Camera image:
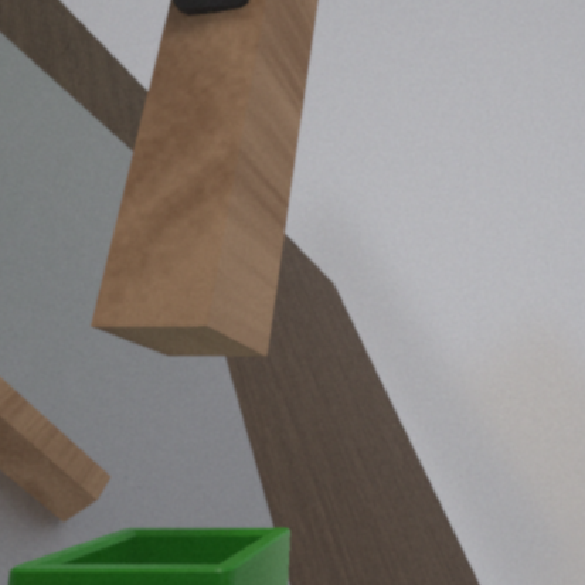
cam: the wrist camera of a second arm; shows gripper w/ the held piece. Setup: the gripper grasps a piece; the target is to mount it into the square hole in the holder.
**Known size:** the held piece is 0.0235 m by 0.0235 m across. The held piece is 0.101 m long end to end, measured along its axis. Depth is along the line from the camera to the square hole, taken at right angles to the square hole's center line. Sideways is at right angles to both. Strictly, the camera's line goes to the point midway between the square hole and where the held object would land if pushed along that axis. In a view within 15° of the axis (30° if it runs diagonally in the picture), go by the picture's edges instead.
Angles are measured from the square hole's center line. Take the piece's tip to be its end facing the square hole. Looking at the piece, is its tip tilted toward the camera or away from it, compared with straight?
toward
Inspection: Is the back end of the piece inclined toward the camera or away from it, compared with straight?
The back end is inclined 6° away from the camera.
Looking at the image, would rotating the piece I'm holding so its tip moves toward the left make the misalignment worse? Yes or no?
Yes
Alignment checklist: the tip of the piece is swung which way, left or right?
left
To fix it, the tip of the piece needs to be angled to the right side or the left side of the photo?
It needs to be angled to the right side.
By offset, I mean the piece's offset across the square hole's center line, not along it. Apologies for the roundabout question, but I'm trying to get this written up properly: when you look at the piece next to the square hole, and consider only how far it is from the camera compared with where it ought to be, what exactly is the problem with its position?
It's too far from the camera
